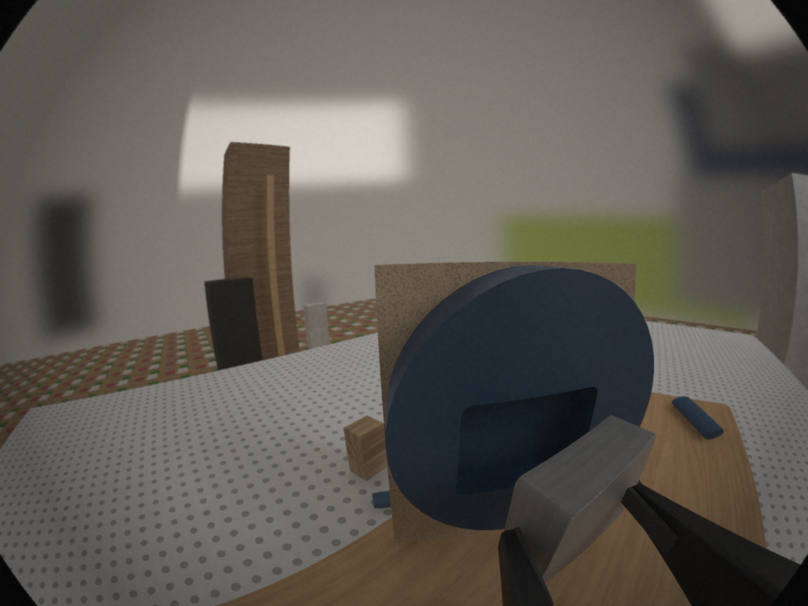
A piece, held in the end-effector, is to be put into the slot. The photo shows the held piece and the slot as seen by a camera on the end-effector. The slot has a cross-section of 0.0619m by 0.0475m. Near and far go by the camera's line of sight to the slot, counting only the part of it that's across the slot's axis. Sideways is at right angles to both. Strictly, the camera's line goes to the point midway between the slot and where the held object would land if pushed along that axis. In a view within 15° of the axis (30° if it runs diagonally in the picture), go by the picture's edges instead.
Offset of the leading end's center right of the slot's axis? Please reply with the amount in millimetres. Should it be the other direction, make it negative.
1.4

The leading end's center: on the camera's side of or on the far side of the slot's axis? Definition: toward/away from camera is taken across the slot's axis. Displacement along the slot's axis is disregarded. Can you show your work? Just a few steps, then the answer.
Leading end at x=562, y=485, slot at x=529, y=445
Gap along the axis ≈ 18.4 mm
Pushed straight in, it lands at x=543, y=459
Its miss has a component of 19.5 px away from the camera
Scale that way ≈ 1.46 px/mm
Offset = 19.5 / 1.46 = 13.4 mm
=> Far side

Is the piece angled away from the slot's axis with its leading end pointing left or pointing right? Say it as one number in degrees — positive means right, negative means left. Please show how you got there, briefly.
Leading end at x=562, y=485
20 mm back along its center line: x=599, y=510
If it were straight, that would be at x=585, y=519
The difference has a component of 17.0 px right
At about 2.82 px/mm, that's 17.0 / 2.82 = 6.0 mm
Its back end leans asin(6.0 / 20) = 17° that way, so its leading end points left
=> -17
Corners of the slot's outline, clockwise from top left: x=461, y=406, x=599, y=385, x=576, y=470, x=455, y=496
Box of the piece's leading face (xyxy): [497, 412, 613, 554]
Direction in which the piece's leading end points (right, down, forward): [-0.40, -0.13, 0.91]
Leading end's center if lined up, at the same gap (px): x=548, y=472
